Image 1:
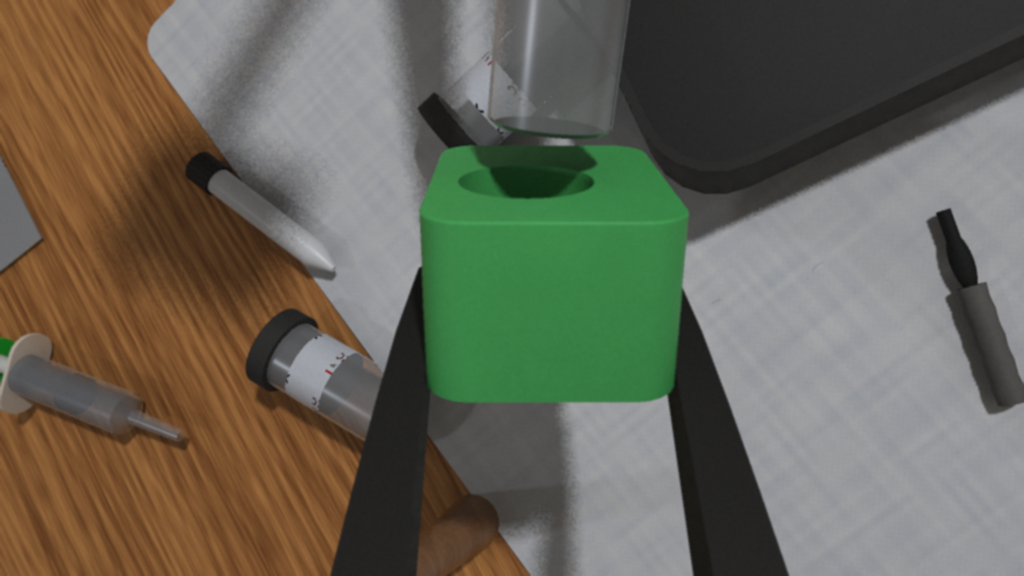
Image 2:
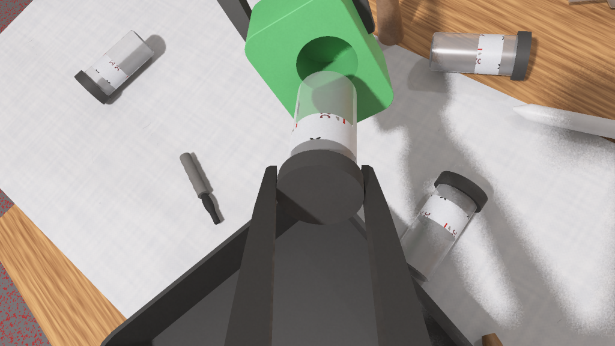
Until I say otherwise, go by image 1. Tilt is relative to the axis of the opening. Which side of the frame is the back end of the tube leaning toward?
Right

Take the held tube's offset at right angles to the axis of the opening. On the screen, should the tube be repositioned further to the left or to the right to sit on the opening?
It should be repositioned further to the left.

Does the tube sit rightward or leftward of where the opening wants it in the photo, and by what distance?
Rightward, 4 mm

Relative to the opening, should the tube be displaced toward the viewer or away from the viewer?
Toward the viewer
